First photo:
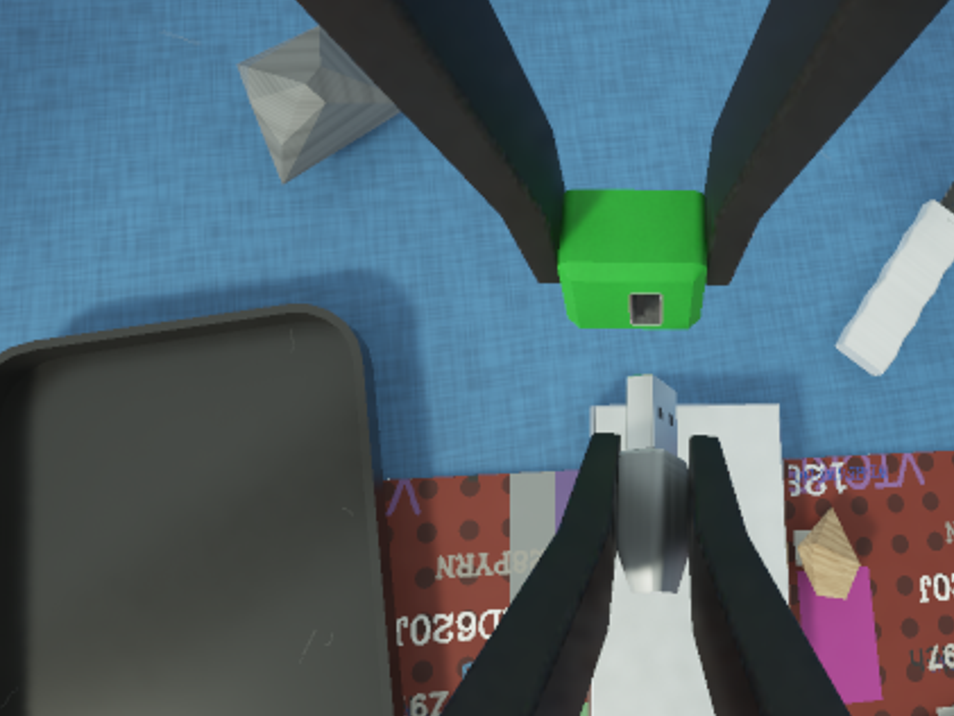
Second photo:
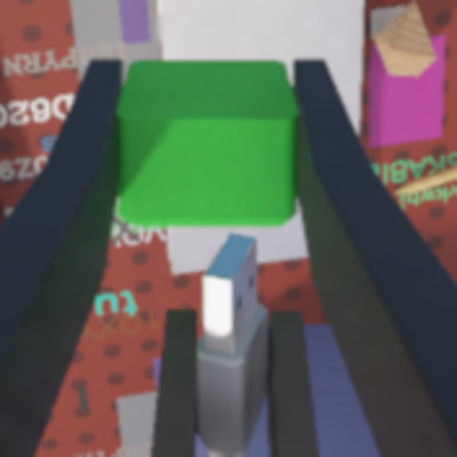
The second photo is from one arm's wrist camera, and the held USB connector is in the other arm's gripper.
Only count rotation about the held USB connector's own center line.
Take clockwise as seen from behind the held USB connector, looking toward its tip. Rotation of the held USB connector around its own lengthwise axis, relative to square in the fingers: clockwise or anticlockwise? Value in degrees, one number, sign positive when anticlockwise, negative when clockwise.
21
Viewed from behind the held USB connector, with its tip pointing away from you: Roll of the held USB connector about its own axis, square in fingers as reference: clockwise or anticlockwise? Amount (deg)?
anticlockwise, 21°
